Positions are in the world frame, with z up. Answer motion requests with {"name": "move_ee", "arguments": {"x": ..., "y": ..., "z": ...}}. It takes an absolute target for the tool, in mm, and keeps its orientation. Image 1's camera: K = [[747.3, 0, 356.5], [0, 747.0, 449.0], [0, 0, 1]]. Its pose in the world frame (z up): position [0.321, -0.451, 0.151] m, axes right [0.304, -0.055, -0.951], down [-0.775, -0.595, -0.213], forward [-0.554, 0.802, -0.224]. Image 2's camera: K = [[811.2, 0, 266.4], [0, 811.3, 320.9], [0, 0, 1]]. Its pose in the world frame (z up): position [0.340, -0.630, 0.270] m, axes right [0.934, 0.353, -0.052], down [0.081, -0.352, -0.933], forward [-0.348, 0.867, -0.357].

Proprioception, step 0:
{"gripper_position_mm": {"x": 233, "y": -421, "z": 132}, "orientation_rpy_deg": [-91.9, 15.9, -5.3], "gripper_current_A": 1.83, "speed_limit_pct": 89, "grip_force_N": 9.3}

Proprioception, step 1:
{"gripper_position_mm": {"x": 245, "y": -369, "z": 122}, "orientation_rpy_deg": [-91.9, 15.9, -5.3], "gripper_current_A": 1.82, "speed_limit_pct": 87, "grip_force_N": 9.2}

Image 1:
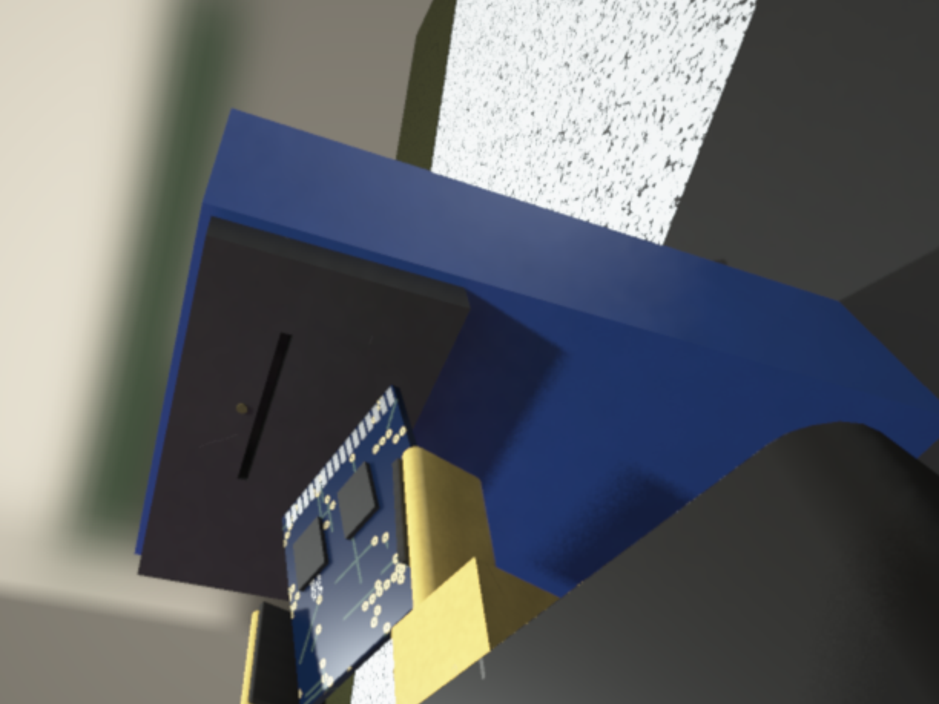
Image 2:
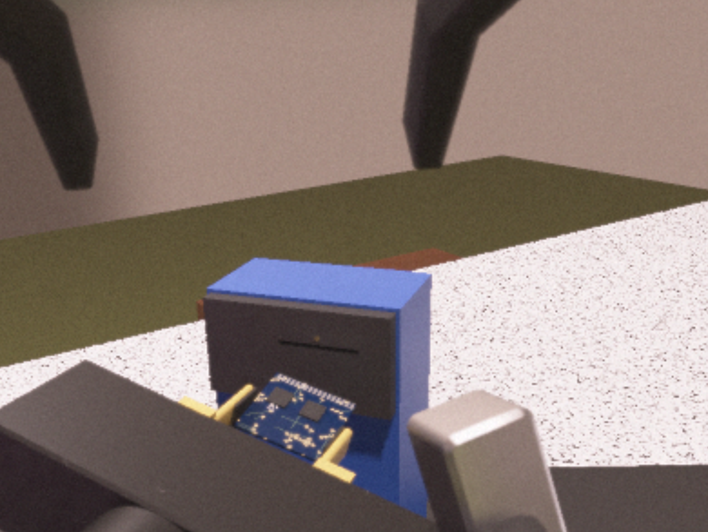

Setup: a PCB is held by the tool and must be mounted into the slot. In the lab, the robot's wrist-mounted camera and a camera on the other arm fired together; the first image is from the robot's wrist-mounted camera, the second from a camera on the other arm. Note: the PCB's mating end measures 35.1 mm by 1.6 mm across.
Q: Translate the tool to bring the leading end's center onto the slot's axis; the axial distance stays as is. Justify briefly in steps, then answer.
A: Now at {"x": 245, "y": -369, "z": 122}
Move by {"x": -4, "y": 0, "z": 13}
x: 245 - 4 = 241
y: -369 + 0 = -369
z: 122 + 13 = 135
=> {"name": "move_ee", "arguments": {"x": 241, "y": -369, "z": 135}}
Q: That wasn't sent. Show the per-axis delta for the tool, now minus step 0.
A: {"x": 12, "y": 52, "z": -10}
